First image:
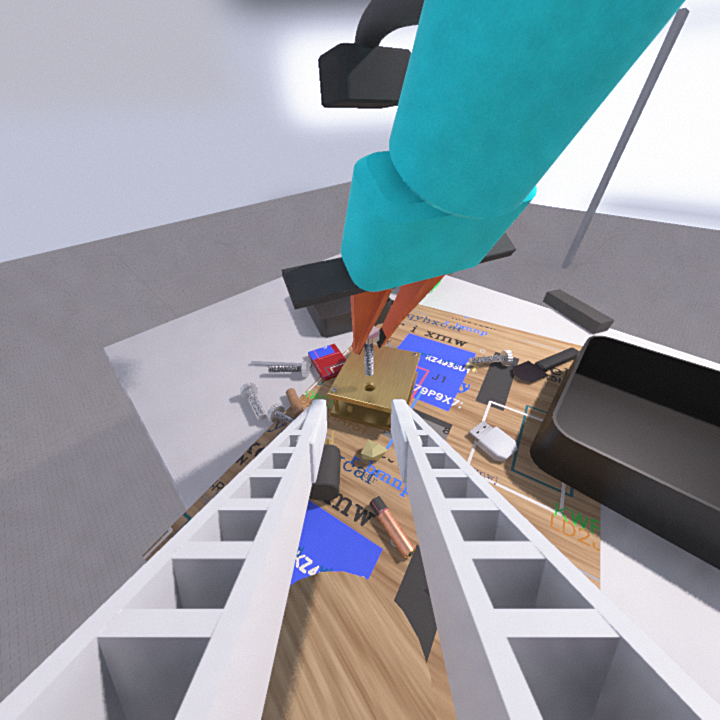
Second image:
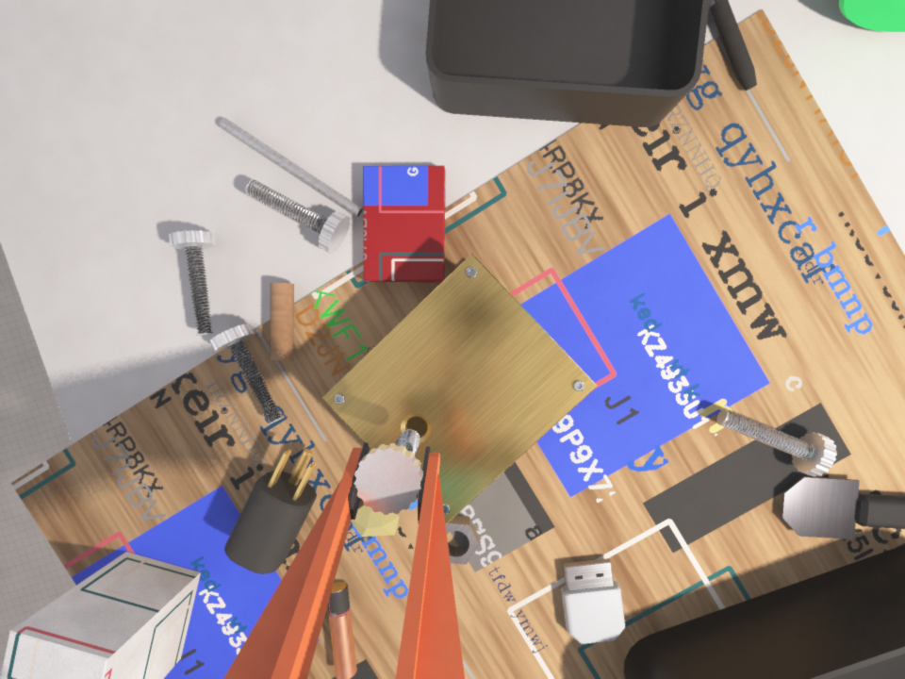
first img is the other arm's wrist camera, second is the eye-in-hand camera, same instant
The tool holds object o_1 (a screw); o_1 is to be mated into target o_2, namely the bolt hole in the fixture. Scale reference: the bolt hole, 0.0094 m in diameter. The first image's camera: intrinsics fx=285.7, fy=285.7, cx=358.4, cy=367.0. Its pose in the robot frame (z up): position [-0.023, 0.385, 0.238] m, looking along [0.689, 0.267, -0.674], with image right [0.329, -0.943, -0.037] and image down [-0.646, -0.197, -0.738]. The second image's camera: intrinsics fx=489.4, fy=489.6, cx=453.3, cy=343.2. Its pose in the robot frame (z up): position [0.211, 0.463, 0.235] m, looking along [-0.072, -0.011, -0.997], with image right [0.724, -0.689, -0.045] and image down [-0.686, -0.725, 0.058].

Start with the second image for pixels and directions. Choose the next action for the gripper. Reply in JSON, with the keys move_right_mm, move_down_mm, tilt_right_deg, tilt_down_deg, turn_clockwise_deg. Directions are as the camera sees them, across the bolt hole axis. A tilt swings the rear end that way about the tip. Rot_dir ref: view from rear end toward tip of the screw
{"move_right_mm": 0.0, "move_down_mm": 0.0, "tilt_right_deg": 0, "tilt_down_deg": 0, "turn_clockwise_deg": 0}
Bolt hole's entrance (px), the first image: (369, 386)
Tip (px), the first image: (369, 373)
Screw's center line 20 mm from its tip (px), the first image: (368, 357)
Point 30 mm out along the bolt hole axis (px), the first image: (369, 363)
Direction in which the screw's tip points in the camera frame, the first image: [0.04, 0.74, 0.67]
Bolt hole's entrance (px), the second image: (415, 428)
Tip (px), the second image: (410, 439)
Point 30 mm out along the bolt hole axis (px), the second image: (405, 448)
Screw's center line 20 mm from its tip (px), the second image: (402, 454)
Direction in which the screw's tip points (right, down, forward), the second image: [0.04, -0.06, 1.00]
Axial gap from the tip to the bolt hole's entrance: 18.1 mm
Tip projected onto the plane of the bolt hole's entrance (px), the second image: (415, 428)
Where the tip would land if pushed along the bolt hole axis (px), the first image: (369, 386)
